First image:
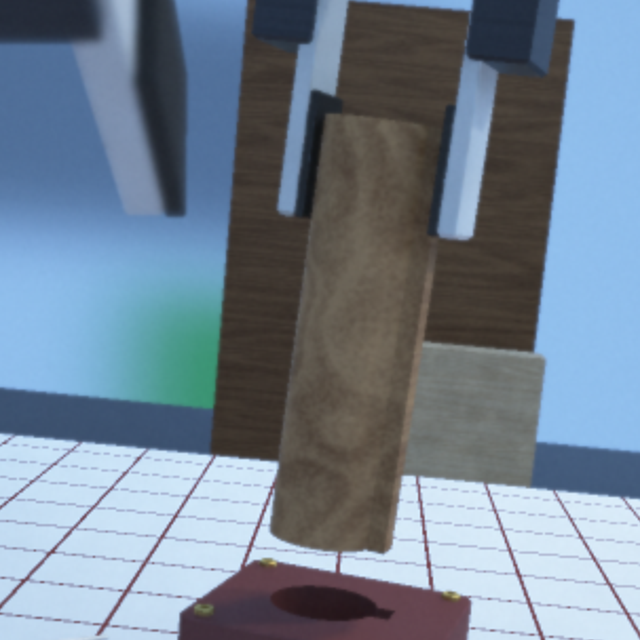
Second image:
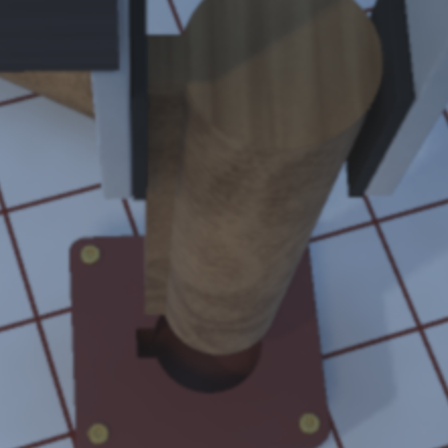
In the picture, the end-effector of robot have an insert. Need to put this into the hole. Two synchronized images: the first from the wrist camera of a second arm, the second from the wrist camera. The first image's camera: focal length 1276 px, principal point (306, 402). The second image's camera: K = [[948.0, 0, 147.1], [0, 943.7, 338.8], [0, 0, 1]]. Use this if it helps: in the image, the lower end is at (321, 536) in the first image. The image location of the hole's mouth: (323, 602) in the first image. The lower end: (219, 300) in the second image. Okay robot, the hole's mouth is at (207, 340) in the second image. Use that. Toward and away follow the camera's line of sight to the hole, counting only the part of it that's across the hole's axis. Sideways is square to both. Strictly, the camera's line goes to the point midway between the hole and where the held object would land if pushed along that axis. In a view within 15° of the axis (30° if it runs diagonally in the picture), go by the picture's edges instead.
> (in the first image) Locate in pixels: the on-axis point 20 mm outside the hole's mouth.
(331, 526)
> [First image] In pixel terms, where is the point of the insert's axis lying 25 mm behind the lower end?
(335, 438)
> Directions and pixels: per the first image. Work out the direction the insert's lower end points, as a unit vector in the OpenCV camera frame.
[-0.14, 0.98, 0.16]
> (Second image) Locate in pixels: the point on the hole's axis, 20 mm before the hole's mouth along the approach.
(217, 315)
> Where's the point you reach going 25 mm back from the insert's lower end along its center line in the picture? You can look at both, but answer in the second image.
(228, 262)
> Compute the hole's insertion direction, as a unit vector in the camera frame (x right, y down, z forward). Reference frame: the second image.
[-0.05, 0.29, 0.96]
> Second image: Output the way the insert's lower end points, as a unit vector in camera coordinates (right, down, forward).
[-0.01, 0.27, 0.96]
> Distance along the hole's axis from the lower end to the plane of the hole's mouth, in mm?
18.2 mm
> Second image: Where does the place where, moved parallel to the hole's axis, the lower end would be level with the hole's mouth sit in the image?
(210, 323)
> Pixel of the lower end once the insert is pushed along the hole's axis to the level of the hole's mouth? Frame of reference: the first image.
(314, 606)
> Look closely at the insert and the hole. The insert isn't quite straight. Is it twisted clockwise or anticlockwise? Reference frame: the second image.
clockwise
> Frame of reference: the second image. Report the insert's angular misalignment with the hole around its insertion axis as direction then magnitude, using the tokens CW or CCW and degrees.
CW 2
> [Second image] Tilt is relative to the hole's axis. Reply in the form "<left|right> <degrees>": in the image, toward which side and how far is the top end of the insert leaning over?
left 2
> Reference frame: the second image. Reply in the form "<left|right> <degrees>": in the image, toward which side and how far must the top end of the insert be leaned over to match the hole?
right 2
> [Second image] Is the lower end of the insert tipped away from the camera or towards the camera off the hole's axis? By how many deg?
2° away
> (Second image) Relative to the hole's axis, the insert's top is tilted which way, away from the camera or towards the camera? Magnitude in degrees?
2° towards
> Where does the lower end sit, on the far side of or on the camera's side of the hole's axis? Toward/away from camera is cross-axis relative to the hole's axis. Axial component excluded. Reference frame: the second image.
Far side
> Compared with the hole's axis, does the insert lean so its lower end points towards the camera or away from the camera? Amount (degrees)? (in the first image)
0°
